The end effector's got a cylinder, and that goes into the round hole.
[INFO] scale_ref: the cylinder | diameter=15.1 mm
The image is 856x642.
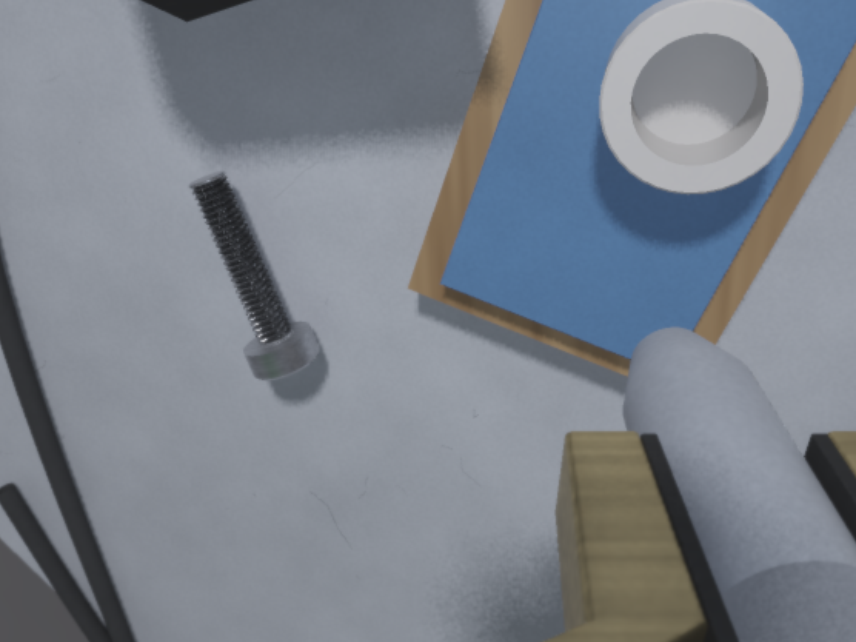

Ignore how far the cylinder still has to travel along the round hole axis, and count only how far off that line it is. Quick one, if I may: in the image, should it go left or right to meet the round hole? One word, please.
right
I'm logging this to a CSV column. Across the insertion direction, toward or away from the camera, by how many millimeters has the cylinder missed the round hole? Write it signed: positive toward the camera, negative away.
-24.8
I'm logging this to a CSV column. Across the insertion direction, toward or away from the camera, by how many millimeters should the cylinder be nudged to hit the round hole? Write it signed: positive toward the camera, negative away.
24.8
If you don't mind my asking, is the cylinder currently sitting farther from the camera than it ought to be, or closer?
farther
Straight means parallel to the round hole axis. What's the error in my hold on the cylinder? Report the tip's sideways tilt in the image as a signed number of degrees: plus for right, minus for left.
-12.2°
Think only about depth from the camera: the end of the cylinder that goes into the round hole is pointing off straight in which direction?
Toward the camera
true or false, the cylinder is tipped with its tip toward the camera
true
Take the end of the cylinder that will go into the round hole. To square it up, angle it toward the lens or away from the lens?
Away from the lens
